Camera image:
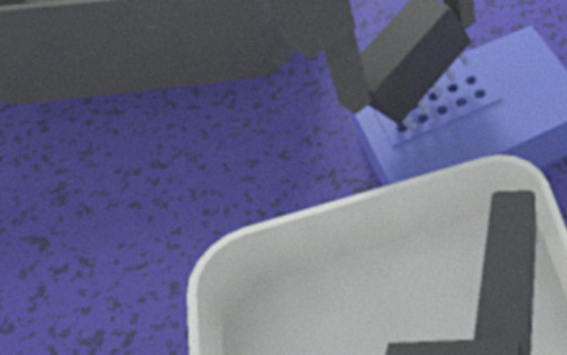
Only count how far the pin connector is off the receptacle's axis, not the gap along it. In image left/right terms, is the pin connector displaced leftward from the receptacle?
Yes

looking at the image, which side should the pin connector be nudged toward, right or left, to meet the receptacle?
right

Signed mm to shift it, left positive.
-1 mm

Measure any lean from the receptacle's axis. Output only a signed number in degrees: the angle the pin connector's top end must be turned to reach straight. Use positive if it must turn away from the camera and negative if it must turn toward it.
4

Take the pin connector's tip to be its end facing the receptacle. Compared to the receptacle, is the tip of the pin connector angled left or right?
Right.

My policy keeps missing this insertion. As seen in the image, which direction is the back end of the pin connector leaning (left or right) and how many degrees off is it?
Left, 17 degrees

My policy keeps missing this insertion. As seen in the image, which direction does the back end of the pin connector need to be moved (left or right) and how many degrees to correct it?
Right, 17 degrees

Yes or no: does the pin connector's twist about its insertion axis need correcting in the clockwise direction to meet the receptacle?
Yes

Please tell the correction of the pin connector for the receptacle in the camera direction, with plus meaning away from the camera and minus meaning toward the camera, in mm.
-2 mm
